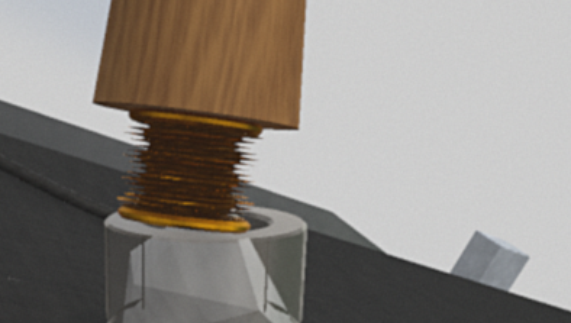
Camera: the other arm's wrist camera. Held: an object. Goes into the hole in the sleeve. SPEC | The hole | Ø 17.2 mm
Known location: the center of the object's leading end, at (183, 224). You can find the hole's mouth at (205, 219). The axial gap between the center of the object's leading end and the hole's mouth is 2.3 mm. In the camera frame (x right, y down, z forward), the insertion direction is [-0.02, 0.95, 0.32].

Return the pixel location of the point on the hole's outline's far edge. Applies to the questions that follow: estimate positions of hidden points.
(205, 208)
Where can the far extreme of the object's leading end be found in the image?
(183, 220)
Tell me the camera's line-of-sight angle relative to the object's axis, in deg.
86°
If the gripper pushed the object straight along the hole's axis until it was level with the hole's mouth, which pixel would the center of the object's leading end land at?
(183, 244)
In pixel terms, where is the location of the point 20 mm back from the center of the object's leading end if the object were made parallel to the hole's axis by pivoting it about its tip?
(185, 42)
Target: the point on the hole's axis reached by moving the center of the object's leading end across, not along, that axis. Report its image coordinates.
(206, 202)
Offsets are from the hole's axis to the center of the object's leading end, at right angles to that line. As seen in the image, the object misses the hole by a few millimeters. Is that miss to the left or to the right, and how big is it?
To the left, 3 mm
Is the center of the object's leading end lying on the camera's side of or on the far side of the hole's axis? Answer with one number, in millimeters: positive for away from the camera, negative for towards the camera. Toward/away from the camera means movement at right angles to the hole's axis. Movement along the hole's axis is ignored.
-16
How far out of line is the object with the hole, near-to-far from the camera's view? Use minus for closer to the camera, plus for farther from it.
-16 mm
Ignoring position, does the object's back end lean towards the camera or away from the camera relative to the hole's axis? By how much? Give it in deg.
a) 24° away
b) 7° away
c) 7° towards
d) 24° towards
b
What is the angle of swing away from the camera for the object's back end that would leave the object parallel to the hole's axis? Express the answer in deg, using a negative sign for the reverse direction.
-7
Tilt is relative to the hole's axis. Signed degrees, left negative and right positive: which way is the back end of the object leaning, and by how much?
+6°
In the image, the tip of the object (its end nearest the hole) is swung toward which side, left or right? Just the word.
left
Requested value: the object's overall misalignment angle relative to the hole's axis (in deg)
9°
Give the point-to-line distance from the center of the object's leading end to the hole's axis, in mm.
16 mm
